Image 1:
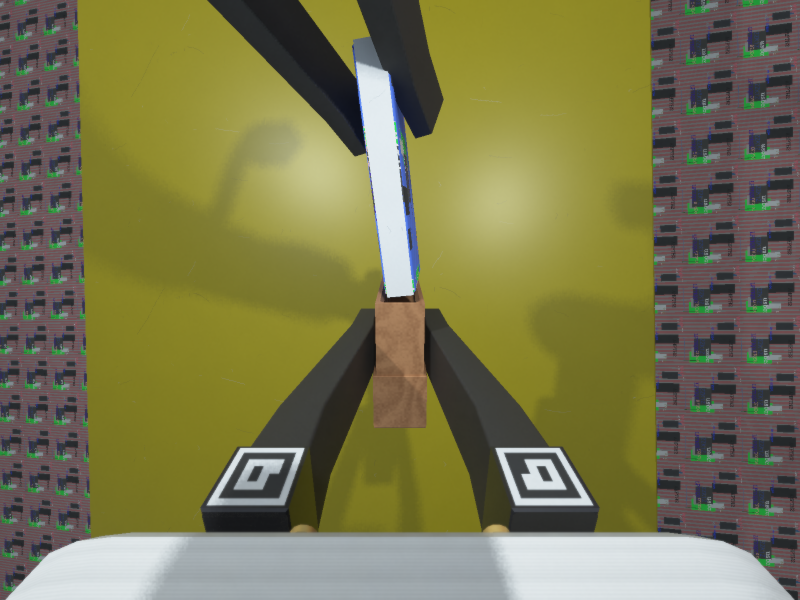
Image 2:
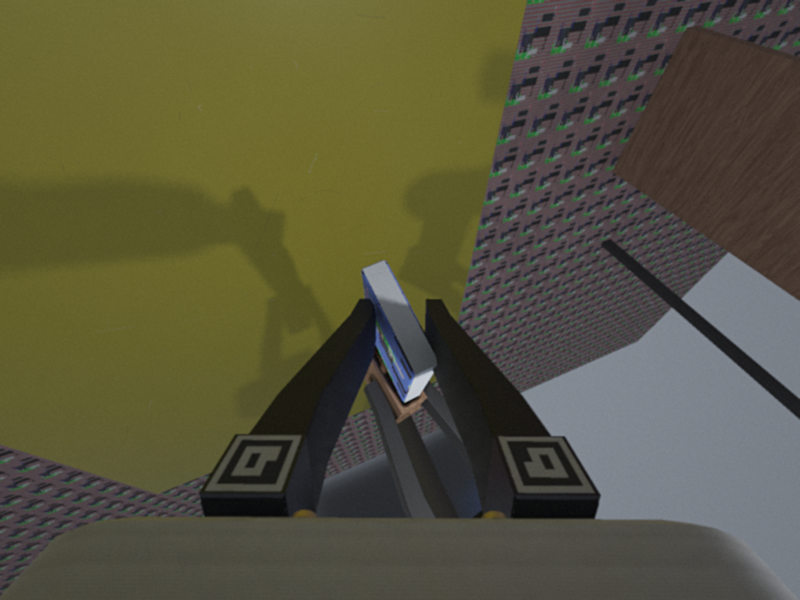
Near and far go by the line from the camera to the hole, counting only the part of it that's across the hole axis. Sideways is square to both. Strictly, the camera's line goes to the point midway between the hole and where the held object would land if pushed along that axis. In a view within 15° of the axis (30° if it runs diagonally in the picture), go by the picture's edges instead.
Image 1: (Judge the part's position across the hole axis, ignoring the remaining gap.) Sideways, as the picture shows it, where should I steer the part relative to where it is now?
Further left
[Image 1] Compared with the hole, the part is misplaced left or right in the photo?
Right
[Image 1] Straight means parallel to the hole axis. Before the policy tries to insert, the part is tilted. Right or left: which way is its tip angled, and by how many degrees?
Right, 6.9 degrees
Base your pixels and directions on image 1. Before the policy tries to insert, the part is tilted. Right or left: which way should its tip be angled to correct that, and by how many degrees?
Left, 6.9 degrees
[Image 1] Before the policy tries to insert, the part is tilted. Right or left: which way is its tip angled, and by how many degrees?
Right, 6.9 degrees
